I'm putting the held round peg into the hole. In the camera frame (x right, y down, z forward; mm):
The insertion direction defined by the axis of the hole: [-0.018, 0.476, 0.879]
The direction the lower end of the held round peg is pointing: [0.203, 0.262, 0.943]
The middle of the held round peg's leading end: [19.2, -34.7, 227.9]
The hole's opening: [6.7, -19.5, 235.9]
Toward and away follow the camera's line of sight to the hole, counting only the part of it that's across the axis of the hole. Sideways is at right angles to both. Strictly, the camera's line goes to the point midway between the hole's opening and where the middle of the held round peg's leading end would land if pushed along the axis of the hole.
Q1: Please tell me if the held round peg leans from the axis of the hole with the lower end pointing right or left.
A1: right
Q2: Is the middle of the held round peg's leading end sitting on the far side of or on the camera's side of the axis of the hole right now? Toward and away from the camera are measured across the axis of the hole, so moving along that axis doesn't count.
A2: far side
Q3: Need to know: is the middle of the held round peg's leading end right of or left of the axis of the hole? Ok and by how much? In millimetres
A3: 11.0 mm right
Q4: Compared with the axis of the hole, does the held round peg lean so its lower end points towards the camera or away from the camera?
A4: away
